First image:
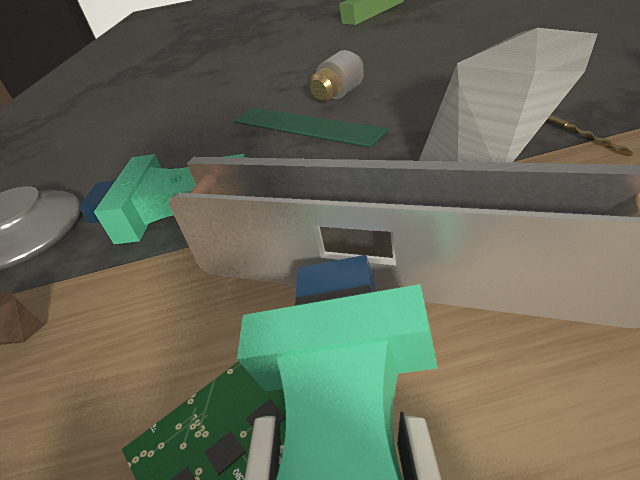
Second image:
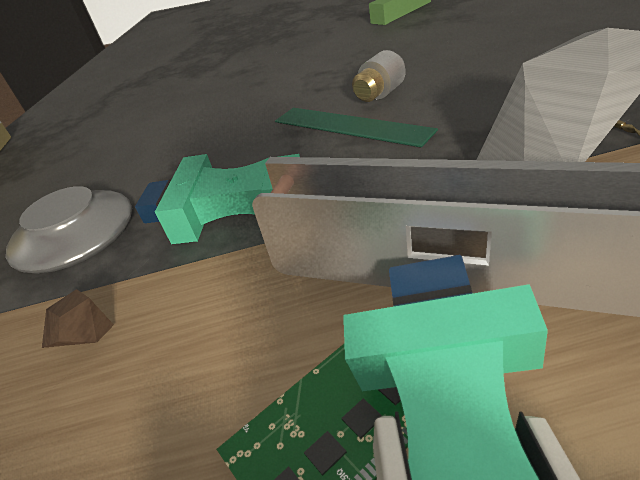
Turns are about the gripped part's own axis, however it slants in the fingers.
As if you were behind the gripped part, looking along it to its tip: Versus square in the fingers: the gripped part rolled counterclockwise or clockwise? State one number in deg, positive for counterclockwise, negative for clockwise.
17
